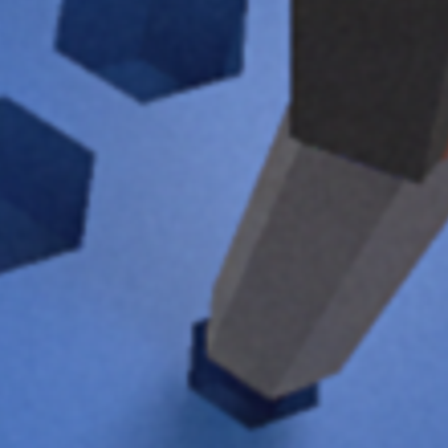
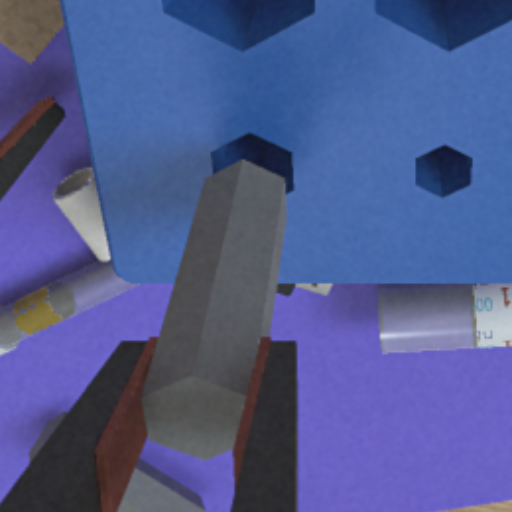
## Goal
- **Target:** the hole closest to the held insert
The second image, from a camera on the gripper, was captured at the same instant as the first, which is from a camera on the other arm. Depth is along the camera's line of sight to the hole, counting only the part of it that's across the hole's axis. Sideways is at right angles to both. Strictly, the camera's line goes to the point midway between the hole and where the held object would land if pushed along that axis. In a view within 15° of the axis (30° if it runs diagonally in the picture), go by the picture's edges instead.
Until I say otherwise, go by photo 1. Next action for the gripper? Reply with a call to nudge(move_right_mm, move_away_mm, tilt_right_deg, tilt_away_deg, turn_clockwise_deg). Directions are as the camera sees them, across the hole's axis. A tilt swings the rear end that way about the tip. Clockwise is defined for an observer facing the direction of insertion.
nudge(-0.2, 0.3, 0, 0, 0)

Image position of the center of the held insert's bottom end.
(273, 331)

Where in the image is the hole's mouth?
(254, 363)

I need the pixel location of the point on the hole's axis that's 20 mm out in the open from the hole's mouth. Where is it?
(290, 296)

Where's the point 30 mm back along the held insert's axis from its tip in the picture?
(341, 208)

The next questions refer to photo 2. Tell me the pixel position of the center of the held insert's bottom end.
(246, 197)

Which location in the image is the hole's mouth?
(252, 171)

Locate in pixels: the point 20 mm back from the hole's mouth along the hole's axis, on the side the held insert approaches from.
(242, 218)

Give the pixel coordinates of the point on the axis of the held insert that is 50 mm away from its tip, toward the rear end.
(214, 344)

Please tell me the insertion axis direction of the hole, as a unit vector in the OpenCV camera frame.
[0.00, -0.51, 0.86]

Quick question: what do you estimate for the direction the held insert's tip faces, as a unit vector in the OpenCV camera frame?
[0.00, -0.51, 0.86]

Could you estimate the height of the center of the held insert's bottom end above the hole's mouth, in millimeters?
10.9 mm

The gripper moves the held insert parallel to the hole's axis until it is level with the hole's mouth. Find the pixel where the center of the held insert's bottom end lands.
(251, 172)

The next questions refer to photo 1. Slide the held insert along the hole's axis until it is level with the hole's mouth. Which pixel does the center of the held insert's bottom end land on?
(255, 366)
